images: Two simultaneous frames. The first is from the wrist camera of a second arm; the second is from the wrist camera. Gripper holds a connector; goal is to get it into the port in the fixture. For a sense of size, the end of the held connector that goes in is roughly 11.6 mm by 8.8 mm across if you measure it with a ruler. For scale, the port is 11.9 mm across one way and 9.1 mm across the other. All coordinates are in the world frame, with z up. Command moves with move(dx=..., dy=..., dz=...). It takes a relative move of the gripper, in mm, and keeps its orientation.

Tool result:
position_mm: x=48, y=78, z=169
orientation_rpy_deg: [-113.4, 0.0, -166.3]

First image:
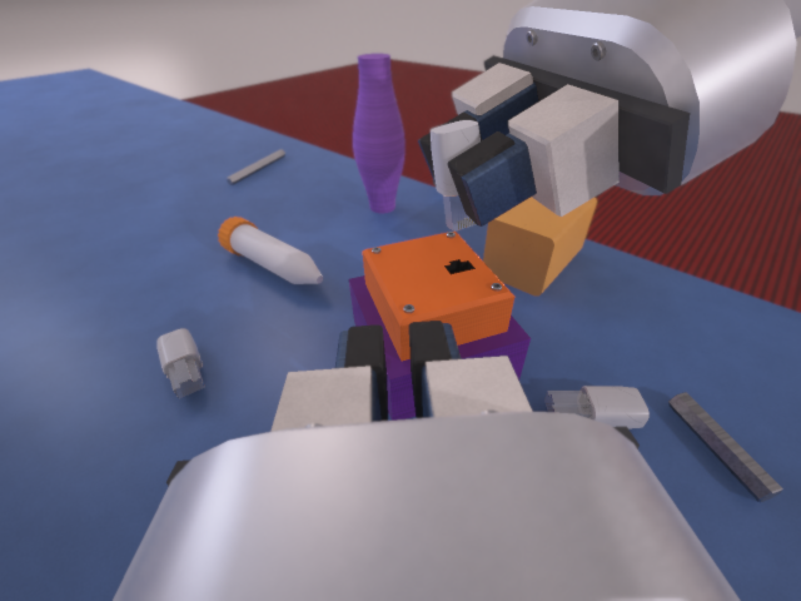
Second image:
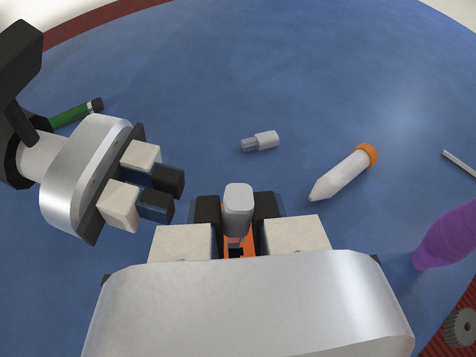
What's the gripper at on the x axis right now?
48 mm
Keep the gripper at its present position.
move(dx=0, dy=0, dz=0)
